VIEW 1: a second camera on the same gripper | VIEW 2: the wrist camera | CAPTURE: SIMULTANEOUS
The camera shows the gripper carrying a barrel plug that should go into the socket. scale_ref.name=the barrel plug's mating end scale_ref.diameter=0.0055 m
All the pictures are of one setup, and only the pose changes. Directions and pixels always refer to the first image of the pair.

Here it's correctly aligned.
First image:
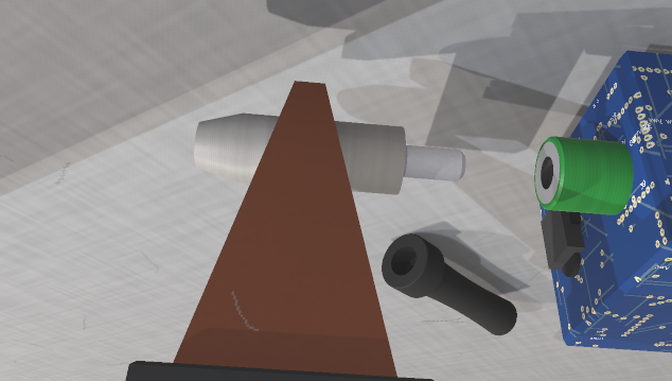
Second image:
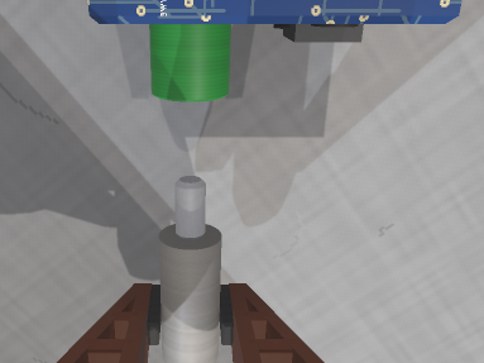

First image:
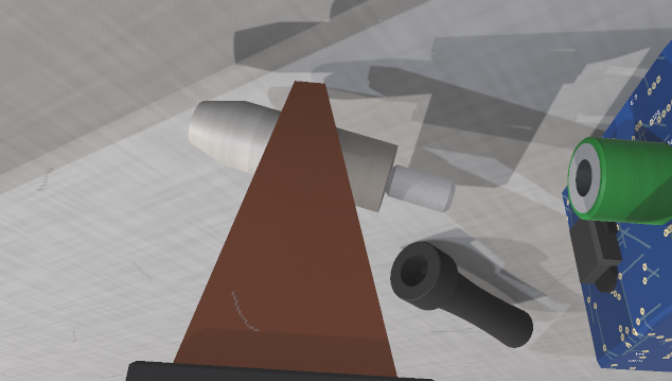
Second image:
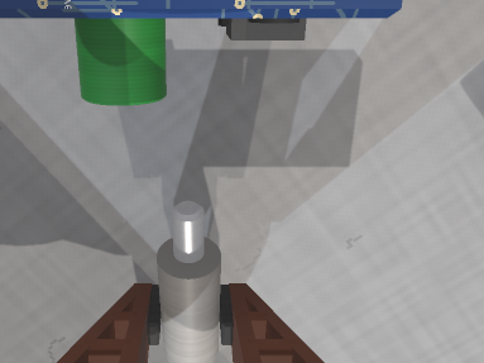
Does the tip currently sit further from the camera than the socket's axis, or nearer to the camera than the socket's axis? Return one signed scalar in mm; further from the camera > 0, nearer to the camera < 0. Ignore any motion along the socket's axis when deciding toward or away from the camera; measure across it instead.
+8.3
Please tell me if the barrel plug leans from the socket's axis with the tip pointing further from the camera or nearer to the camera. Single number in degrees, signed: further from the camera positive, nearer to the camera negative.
-10

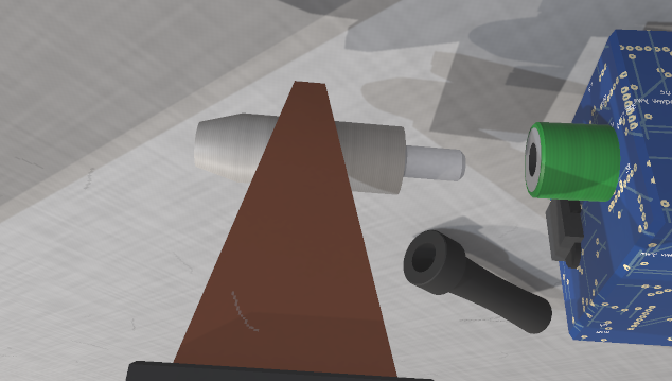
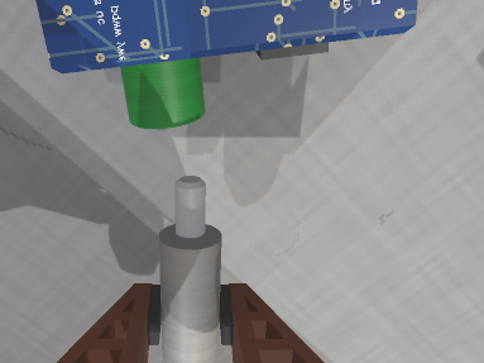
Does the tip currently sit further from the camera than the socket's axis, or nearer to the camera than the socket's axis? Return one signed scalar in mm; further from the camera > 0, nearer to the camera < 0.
+1.9
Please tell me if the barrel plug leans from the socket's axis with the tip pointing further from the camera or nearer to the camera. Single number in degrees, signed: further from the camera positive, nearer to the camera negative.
+7

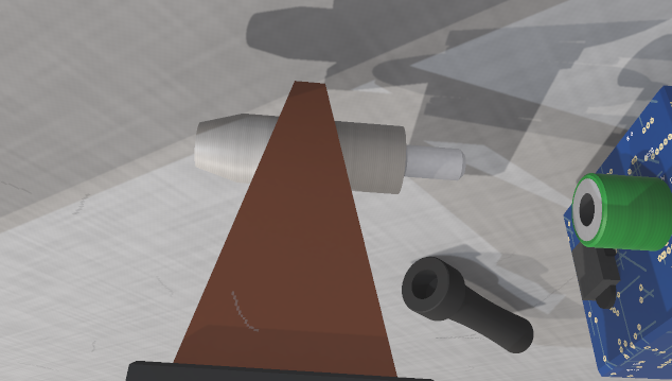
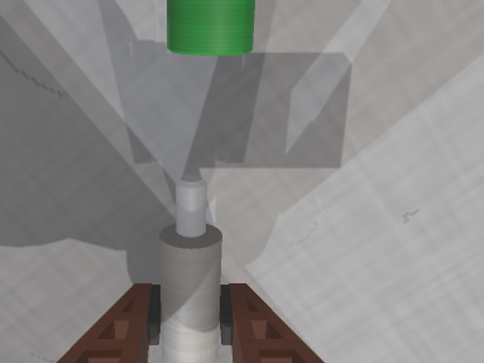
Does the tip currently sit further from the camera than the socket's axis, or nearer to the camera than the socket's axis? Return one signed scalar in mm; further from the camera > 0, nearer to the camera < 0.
+1.1
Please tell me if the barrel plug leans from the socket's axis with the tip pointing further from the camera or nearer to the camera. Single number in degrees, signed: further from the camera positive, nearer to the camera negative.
-1

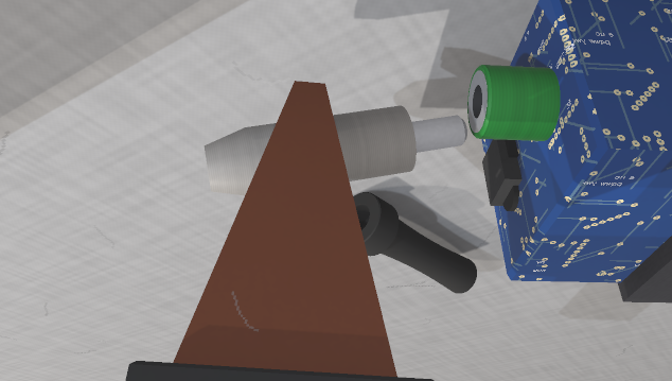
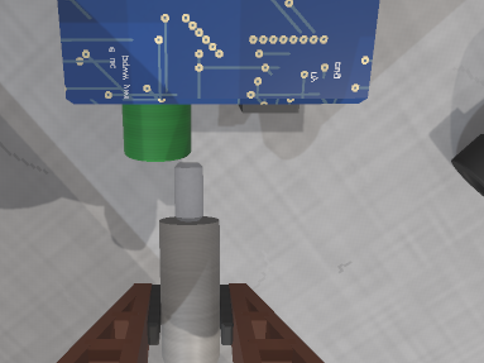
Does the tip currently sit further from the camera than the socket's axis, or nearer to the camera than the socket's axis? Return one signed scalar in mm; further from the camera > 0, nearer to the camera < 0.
+3.5
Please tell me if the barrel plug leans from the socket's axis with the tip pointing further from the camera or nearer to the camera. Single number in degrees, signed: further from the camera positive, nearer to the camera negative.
+8

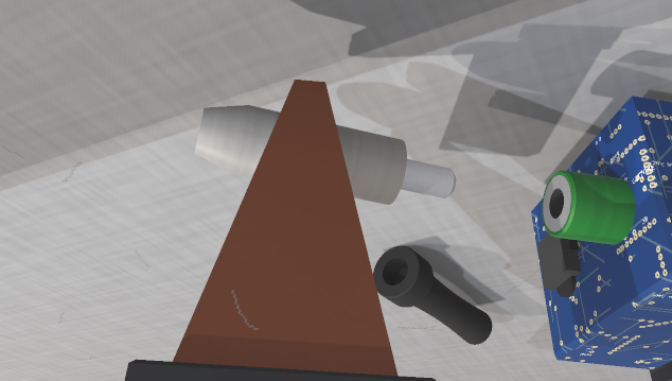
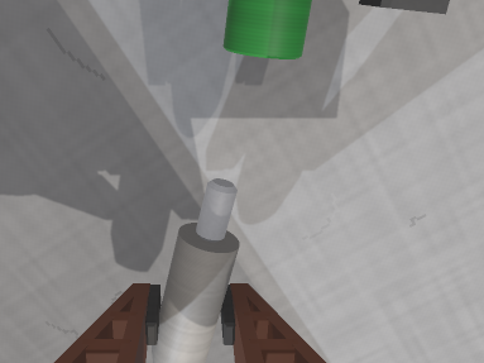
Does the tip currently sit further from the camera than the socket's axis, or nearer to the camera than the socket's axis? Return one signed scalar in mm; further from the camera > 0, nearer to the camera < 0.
-3.7
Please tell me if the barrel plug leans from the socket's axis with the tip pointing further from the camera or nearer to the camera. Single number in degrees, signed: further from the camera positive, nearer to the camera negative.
+6
